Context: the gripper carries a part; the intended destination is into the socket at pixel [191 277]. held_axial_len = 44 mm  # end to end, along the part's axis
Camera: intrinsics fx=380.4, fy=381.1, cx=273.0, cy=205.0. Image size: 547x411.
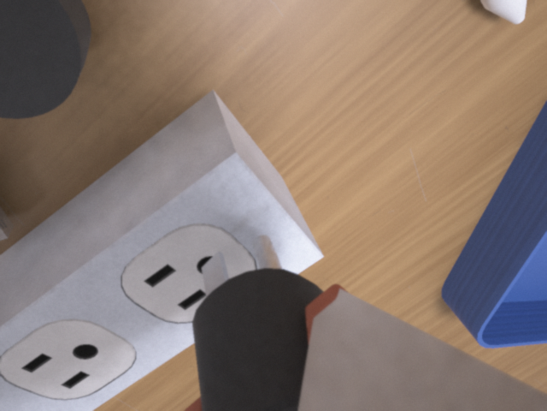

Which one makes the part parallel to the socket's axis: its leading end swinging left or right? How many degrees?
right, 1°

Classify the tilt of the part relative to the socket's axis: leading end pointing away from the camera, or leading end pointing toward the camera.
toward

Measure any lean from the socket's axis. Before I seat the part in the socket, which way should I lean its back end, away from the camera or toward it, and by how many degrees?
Toward the camera, by 3 degrees.

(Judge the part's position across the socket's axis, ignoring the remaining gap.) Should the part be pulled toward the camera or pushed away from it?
pushed

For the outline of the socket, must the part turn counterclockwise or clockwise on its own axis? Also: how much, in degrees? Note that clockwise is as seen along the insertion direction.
clockwise, 11°

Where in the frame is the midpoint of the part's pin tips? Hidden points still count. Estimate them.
[245, 256]

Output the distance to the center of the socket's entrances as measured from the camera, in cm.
10.5 cm

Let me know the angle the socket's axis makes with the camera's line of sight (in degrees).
43°

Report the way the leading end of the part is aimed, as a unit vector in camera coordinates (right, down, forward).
[-0.26, -0.57, 0.78]

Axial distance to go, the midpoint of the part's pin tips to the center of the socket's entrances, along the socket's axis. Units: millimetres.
5 mm

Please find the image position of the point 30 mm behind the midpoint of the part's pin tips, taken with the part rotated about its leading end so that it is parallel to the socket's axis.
[273, 361]

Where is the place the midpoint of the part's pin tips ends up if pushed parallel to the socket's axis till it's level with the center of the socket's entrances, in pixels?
[241, 244]

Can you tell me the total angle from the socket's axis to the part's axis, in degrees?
3°
